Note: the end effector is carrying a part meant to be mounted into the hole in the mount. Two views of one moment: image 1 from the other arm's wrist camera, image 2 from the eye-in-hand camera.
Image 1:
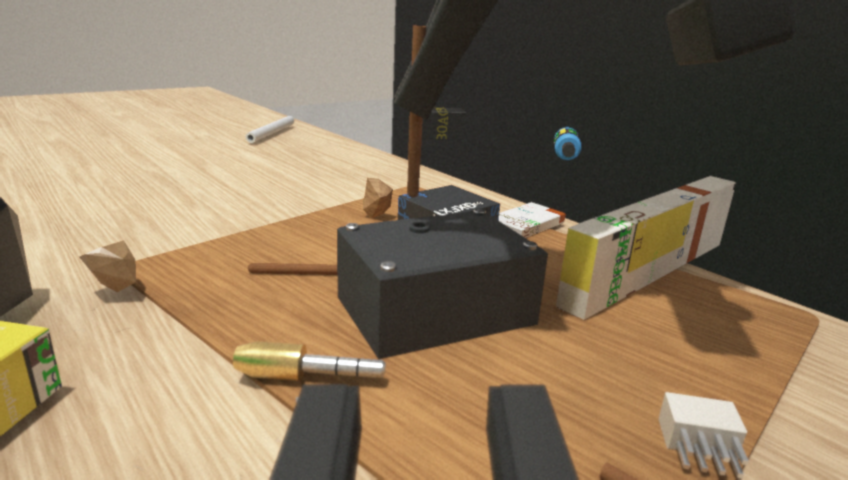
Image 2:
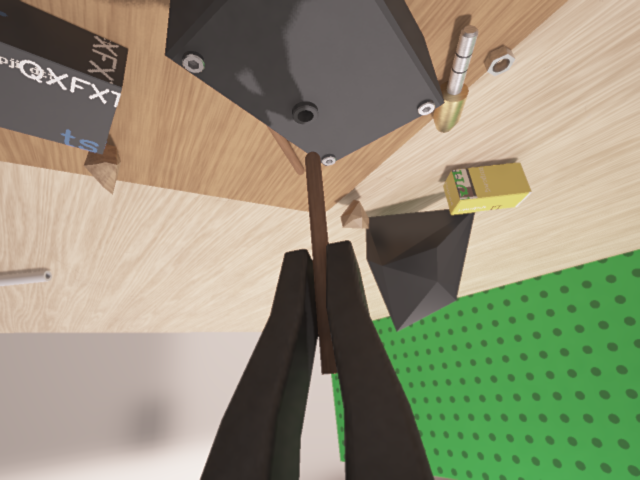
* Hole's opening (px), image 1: (419,225)
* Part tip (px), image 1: (412,197)
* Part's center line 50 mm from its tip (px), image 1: (417,77)
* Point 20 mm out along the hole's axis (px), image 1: (421,181)
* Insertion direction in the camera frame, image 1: [-0.05, 0.92, 0.38]
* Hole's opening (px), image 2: (305,116)
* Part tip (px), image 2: (312,153)
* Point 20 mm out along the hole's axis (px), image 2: (310,165)
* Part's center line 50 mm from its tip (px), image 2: (325,300)
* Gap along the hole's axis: 12.8 mm
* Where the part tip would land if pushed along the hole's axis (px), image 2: (308,123)
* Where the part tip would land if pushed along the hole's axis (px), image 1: (411,224)
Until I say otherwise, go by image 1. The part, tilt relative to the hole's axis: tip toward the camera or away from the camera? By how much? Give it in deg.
Toward, 1 degree
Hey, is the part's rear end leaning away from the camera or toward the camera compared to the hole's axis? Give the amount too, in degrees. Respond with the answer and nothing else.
Away, 1 degree
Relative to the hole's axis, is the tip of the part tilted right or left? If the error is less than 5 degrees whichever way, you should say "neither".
neither
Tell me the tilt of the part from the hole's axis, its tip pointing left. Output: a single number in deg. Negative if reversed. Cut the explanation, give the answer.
0
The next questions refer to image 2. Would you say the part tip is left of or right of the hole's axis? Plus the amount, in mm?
Right, 0.8 mm
